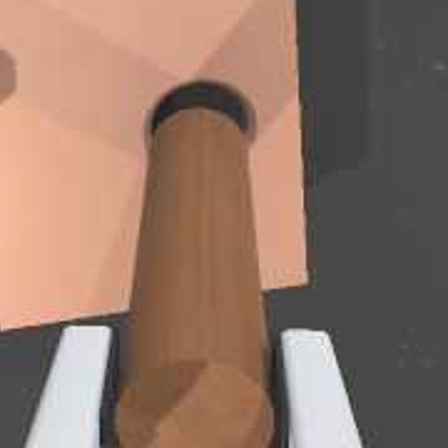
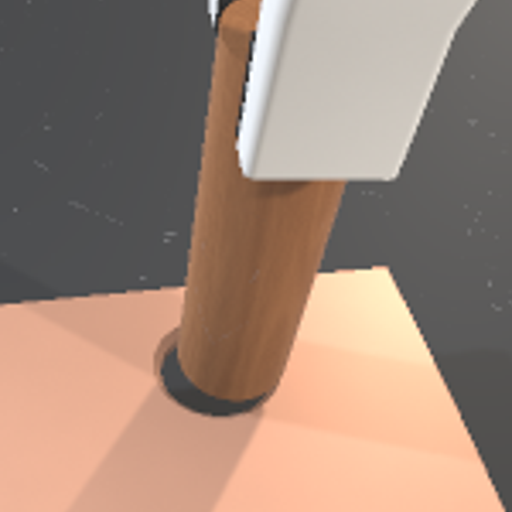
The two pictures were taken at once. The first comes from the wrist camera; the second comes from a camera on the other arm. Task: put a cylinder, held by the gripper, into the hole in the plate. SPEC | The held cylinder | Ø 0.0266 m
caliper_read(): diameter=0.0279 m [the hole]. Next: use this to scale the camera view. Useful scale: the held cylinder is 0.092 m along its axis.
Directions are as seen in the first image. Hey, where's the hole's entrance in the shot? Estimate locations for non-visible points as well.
x=200, y=131

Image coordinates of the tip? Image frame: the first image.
x=198, y=152

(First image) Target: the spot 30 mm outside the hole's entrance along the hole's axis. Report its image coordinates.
x=217, y=187

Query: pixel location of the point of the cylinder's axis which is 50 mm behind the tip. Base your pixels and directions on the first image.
x=196, y=265

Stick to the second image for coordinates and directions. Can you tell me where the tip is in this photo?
x=232, y=352

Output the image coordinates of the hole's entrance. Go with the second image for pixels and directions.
x=217, y=365

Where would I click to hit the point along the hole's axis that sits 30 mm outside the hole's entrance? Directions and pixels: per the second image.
x=229, y=279

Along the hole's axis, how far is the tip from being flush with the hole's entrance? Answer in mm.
6.6 mm

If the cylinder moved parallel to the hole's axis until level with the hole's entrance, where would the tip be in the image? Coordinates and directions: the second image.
x=229, y=369

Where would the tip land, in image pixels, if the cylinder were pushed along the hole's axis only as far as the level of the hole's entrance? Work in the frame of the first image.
x=195, y=140

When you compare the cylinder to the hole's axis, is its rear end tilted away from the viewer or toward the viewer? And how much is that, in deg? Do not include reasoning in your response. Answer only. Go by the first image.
toward, 2°

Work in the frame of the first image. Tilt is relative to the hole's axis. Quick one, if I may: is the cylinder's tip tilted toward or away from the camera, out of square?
Away

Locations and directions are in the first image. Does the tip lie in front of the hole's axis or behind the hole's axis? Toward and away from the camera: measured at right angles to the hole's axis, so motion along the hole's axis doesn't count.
behind

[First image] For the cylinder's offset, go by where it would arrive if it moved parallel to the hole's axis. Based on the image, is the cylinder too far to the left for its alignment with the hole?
Yes

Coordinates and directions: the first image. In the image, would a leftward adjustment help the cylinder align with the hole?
No
